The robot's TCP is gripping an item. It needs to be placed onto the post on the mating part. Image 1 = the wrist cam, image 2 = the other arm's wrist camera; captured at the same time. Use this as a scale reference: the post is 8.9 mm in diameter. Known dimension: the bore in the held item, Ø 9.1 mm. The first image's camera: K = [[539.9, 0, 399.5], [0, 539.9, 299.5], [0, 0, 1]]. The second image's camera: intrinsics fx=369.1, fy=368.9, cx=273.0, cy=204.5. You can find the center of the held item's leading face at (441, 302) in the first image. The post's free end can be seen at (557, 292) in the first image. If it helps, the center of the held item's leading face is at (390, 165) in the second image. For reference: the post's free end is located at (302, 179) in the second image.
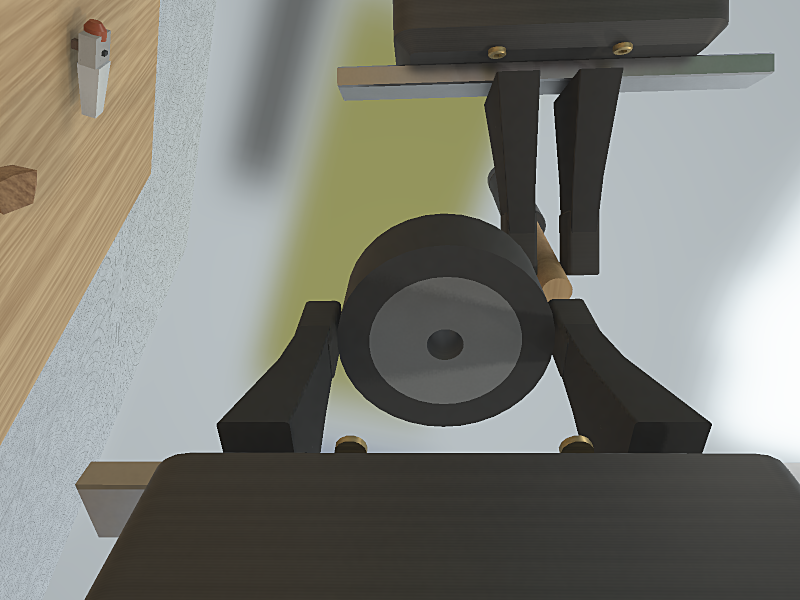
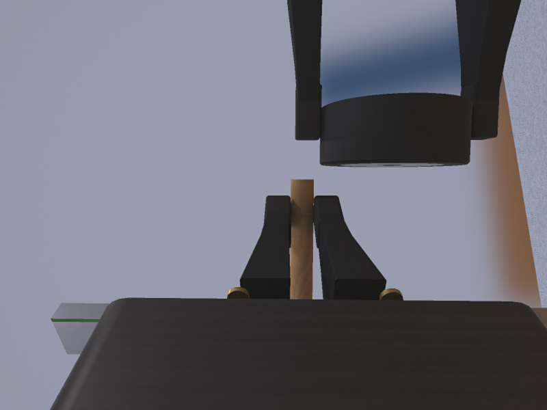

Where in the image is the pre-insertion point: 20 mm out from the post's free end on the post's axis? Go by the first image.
(574, 329)

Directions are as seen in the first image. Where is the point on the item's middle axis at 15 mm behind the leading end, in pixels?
(444, 331)

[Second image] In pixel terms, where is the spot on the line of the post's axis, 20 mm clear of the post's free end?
(302, 126)

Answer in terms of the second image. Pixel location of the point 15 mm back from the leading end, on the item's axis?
(391, 125)

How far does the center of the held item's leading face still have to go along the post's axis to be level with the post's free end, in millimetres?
5.5 mm

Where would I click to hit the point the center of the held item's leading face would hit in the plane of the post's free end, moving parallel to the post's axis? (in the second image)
(389, 179)

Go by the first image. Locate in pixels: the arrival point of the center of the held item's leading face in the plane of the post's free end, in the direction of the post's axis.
(440, 293)

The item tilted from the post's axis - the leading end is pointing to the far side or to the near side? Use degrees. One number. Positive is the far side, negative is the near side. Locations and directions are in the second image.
0

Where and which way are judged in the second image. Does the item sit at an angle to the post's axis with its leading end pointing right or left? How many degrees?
0°

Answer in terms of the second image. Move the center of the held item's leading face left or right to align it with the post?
left
